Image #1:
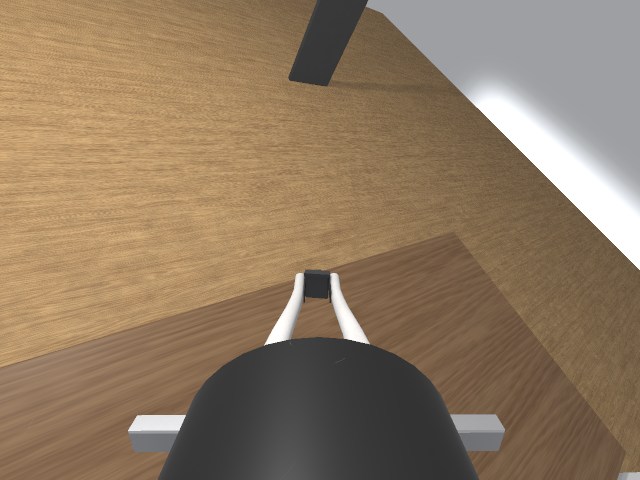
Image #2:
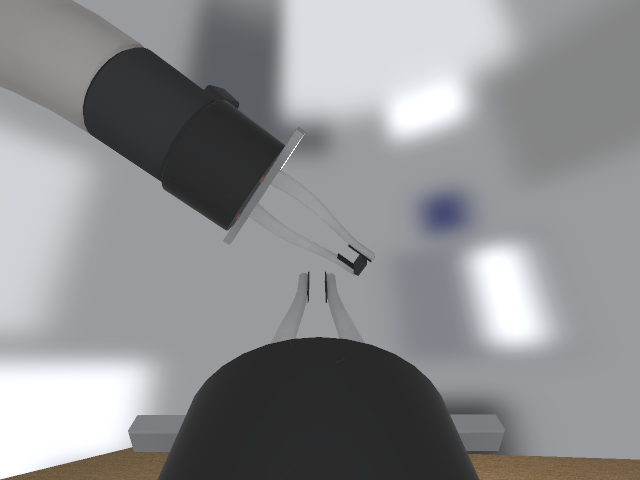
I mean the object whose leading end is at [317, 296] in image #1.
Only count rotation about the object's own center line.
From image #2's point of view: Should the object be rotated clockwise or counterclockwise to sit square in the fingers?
clockwise
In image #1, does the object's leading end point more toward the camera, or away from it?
away
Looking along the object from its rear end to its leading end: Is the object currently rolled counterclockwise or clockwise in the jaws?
clockwise
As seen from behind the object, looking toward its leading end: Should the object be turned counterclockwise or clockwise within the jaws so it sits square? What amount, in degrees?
8° counterclockwise
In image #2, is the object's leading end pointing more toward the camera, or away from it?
toward
